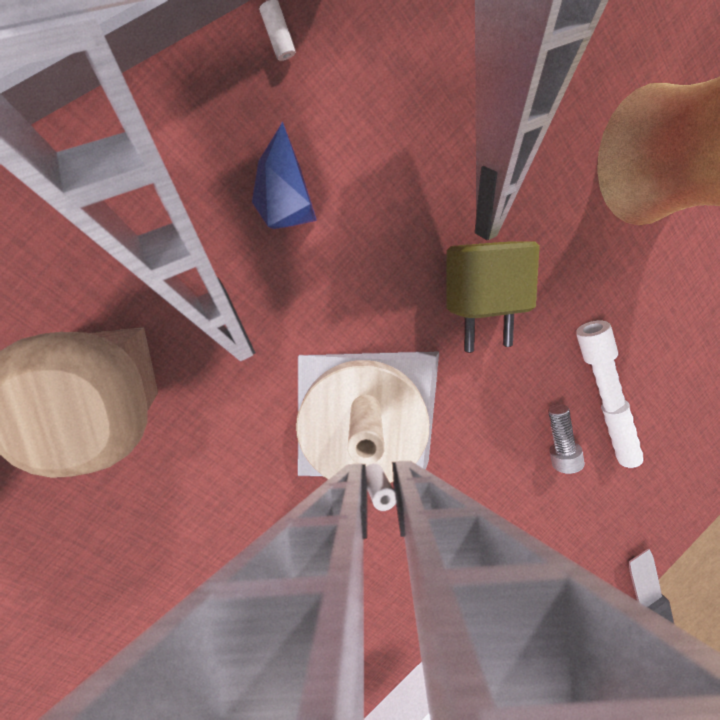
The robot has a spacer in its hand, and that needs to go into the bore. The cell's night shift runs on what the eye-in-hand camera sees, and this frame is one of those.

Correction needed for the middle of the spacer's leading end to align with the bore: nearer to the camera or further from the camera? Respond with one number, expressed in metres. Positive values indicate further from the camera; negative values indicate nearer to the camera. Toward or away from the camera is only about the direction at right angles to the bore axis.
-0.0031
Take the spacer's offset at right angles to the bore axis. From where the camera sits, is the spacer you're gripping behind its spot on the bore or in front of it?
Behind
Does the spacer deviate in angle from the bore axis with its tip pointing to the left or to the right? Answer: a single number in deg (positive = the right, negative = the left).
-12
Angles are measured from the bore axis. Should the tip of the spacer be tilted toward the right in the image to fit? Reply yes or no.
yes
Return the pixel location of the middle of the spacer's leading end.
[372, 473]
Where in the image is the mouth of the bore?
[366, 448]
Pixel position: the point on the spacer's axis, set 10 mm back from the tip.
[381, 491]
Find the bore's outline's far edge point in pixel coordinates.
[366, 458]
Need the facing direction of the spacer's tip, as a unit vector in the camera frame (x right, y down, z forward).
[-0.22, -0.22, 0.95]
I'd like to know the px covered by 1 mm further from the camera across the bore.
2.8
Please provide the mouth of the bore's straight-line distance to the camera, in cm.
13.3 cm
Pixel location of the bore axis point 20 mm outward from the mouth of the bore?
[366, 484]
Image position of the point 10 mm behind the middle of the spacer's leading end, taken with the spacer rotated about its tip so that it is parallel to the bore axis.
[373, 492]
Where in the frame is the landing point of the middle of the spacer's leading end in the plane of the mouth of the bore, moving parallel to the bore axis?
[372, 457]
